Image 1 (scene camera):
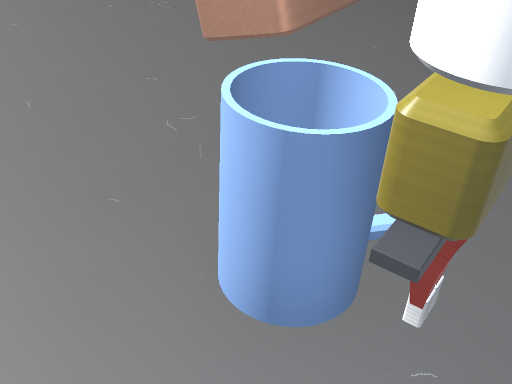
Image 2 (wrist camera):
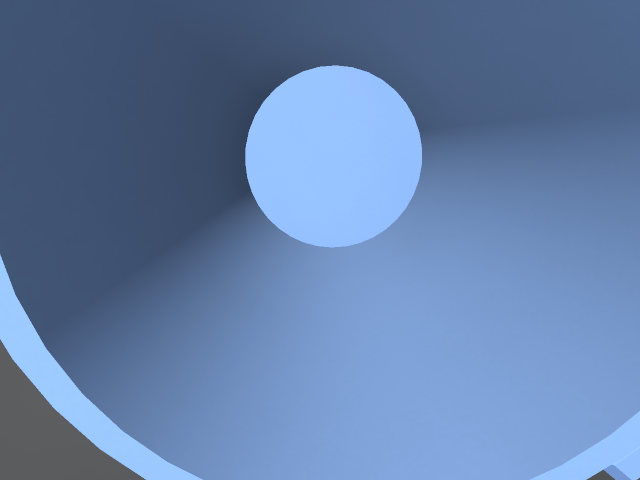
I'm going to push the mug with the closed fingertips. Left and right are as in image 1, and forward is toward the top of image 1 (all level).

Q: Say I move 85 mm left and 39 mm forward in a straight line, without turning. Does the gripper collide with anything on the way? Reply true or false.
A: true
